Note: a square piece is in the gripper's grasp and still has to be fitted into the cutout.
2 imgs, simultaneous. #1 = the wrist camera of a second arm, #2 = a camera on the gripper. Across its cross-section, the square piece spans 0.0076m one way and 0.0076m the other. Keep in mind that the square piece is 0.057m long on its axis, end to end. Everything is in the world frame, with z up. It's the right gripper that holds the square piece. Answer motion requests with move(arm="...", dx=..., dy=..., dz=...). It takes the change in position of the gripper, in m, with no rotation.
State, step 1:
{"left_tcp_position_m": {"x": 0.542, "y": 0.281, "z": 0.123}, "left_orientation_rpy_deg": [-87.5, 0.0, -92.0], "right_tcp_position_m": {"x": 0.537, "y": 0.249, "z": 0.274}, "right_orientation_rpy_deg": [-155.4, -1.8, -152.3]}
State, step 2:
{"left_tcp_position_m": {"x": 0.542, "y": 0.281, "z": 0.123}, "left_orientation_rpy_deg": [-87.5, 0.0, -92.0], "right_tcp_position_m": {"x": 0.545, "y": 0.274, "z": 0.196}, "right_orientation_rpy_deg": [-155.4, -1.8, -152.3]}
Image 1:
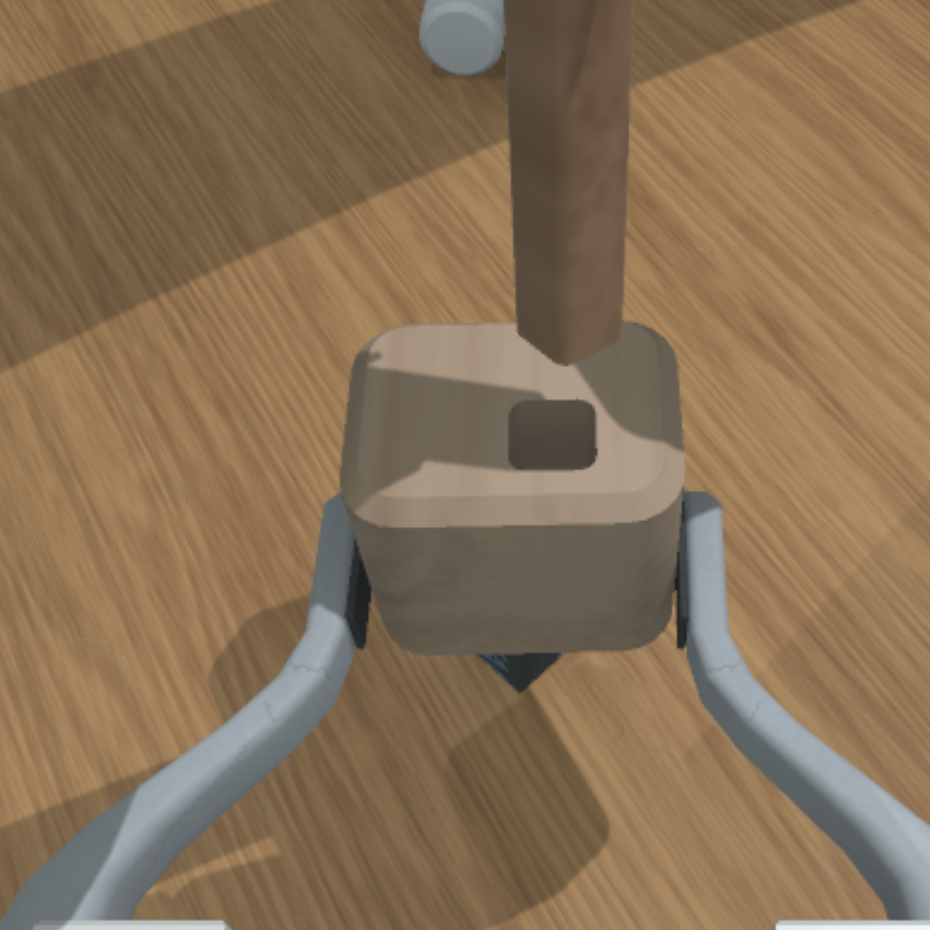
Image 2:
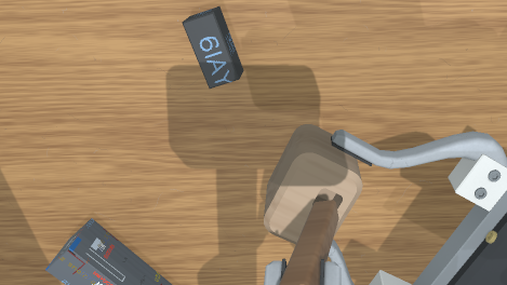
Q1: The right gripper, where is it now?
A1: {"x": 0.545, "y": 0.274, "z": 0.196}
